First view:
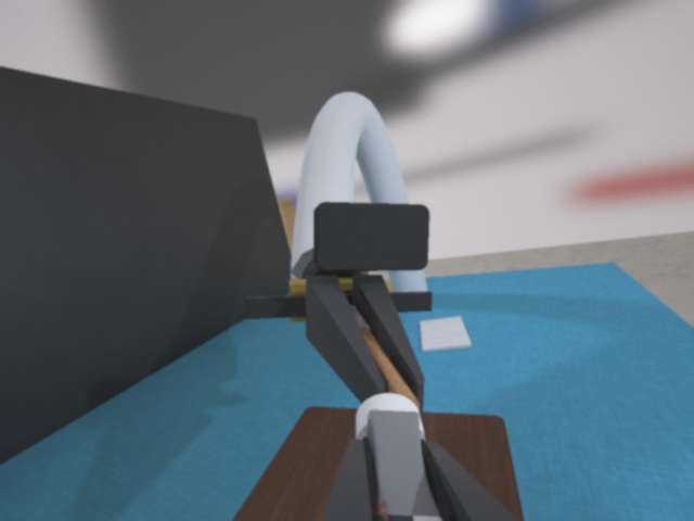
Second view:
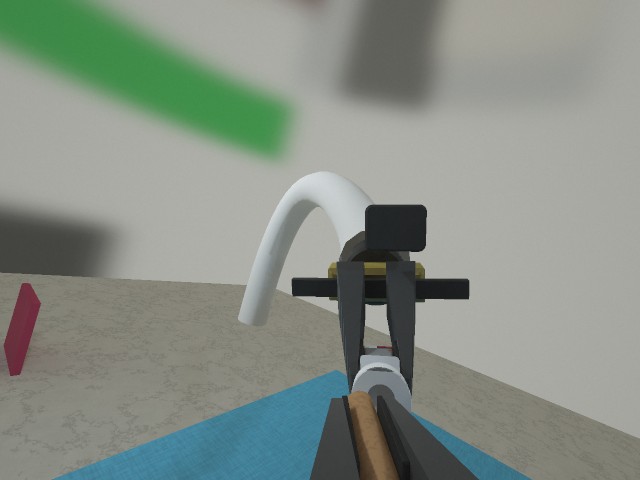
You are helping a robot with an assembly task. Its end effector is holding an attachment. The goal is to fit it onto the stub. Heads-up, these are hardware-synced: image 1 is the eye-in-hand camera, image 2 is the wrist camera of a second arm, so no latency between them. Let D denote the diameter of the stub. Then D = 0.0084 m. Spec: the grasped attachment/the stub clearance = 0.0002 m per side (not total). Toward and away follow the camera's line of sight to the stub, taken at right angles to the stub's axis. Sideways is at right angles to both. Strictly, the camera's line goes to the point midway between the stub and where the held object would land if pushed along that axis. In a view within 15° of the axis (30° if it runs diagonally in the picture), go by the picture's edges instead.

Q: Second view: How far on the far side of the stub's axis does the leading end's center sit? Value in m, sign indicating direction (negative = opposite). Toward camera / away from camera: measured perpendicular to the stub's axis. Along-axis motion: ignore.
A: +0.0023
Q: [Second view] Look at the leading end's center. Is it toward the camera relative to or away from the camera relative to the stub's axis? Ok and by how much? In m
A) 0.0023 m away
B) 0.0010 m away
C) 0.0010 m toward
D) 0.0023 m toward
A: A
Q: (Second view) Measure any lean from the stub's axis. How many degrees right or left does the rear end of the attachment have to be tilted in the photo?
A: 7° left.
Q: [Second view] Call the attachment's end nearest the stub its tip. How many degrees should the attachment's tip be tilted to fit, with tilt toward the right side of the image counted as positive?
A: 7°
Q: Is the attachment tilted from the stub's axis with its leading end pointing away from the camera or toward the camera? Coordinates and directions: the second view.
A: Toward
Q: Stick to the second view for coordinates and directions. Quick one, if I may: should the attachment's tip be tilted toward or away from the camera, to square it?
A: Away
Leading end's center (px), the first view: [387, 417]
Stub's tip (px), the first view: [407, 409]
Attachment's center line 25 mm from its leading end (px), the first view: [399, 512]
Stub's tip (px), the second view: [359, 404]
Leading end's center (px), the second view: [381, 399]
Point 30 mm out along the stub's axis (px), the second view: [348, 362]
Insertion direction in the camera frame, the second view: [0.01, -0.03, -1.00]
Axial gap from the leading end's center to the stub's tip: 0.0028 m
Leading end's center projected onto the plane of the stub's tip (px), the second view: [383, 404]
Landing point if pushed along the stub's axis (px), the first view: [384, 411]
